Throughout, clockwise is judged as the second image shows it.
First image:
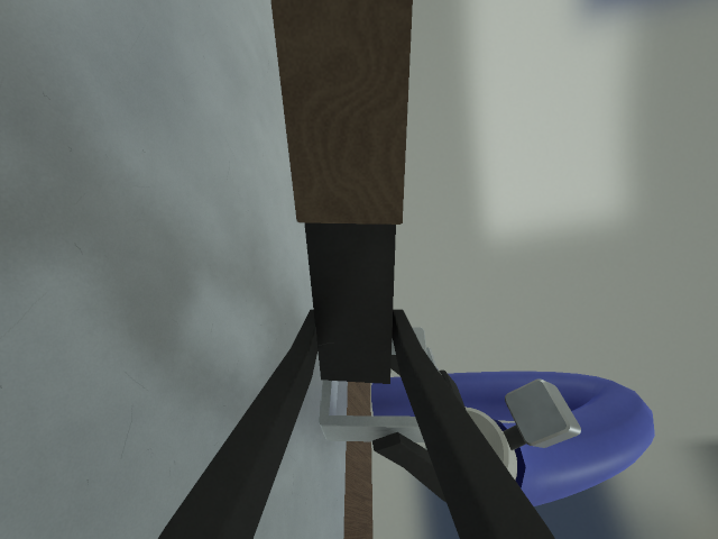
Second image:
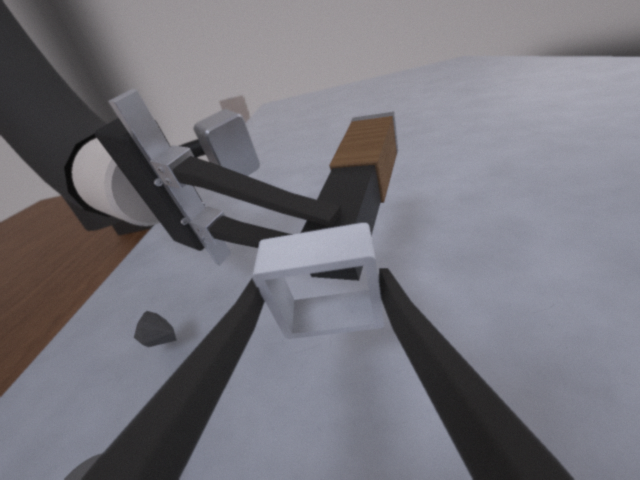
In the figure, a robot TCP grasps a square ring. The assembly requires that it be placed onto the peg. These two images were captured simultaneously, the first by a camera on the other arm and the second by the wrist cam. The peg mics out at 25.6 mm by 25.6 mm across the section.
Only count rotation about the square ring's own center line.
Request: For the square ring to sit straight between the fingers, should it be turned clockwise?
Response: yes
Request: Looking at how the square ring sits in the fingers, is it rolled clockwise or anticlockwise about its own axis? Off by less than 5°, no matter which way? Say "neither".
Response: anticlockwise
